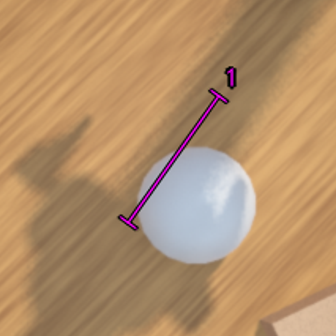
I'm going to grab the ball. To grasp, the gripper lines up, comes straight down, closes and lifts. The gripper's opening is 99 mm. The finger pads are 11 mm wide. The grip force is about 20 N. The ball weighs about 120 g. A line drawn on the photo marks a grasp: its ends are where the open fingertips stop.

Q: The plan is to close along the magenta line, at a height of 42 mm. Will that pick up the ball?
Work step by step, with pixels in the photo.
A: Open fingertips: (128, 222) and (218, 96)
Way in: clear.
The fingers overlap it by 23 mm from their tips.
They meet a corner or a slope.
That's too steep for friction to hold.
Answer: No
